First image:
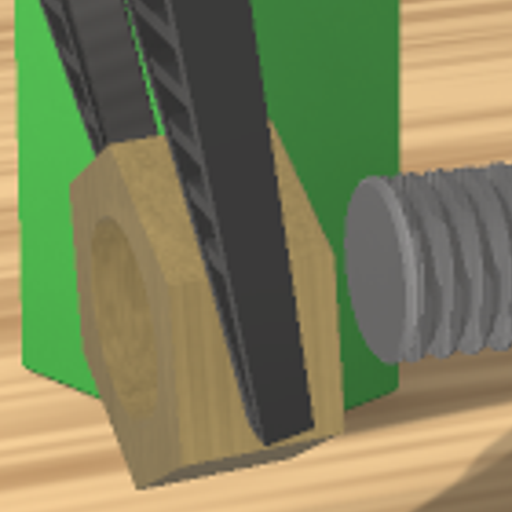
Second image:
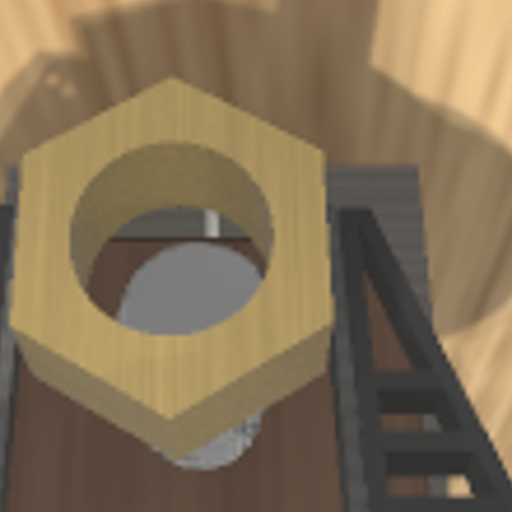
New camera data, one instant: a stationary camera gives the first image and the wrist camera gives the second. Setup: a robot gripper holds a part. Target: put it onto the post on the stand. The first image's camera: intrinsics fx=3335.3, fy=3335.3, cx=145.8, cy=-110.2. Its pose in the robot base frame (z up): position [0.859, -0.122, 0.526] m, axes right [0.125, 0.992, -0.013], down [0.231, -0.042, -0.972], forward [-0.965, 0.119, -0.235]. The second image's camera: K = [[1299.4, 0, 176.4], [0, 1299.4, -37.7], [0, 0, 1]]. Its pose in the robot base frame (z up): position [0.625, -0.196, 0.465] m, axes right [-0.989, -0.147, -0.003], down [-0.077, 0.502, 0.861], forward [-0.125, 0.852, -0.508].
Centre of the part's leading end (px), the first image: (282, 289)
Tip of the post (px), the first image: (374, 271)
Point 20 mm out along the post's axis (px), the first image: (140, 298)
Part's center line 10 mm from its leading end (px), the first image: (165, 312)
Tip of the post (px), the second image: (198, 317)
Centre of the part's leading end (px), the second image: (178, 292)
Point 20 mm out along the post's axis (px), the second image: (198, 252)
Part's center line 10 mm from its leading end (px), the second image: (173, 251)
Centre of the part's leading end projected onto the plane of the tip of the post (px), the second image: (179, 318)
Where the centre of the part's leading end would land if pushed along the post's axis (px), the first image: (382, 277)

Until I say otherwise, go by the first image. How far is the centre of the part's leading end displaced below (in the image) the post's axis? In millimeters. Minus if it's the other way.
1

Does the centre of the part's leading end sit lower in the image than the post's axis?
Yes

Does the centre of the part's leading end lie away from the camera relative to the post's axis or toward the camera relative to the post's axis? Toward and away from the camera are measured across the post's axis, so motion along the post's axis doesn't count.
Toward

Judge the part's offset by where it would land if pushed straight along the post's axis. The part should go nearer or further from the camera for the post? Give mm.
Further, 2 mm.

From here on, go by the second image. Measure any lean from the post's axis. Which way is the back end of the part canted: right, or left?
It's canted left.

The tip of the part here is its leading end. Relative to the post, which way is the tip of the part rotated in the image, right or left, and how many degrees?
Right, 1.8 degrees
